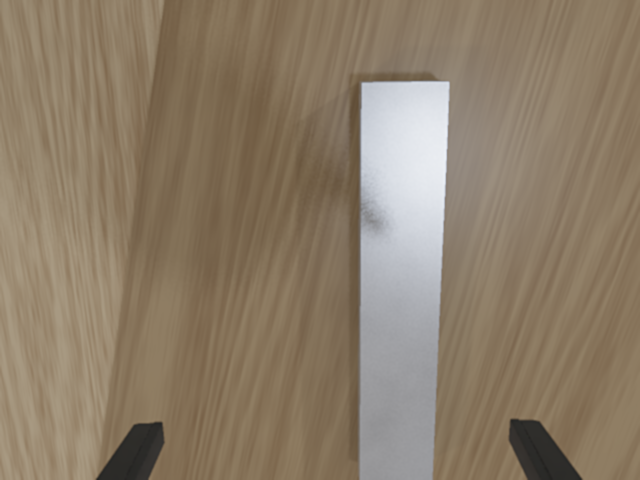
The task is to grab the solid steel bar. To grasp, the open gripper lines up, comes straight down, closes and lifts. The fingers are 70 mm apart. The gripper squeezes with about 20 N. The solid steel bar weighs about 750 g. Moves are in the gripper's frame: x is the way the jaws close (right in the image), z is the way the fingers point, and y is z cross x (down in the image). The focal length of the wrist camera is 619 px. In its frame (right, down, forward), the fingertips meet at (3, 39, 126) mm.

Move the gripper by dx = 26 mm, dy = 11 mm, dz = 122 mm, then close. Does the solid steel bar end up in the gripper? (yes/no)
yes
